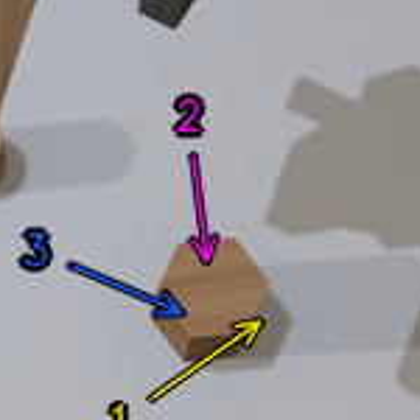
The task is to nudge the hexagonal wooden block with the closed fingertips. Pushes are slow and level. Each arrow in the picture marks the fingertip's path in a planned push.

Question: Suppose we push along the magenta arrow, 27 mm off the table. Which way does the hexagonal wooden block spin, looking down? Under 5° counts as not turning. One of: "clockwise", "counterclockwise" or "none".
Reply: none
